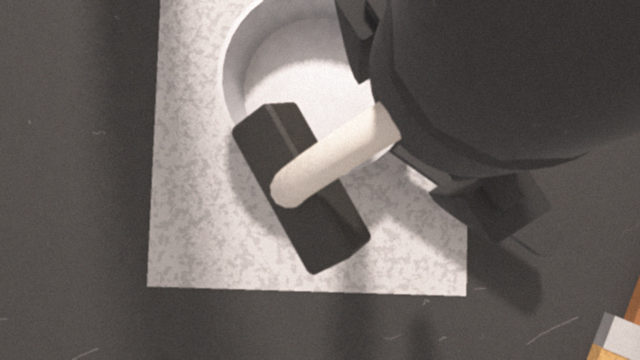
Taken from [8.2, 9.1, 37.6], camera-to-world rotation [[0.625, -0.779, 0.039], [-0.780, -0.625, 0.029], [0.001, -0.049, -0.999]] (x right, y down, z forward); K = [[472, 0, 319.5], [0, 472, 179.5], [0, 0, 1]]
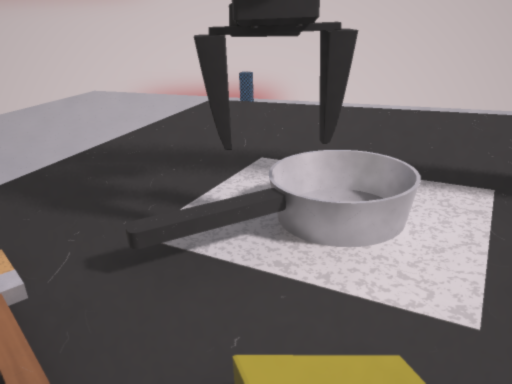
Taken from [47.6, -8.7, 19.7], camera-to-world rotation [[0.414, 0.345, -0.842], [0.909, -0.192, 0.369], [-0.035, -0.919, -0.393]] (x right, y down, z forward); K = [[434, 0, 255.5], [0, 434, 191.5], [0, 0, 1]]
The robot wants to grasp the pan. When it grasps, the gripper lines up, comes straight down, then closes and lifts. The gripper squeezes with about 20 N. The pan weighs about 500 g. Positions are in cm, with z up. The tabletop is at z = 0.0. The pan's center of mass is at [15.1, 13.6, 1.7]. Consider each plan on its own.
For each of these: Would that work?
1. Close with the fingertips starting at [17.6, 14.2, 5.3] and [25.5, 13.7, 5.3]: No
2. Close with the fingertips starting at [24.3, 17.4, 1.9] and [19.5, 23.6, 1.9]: No
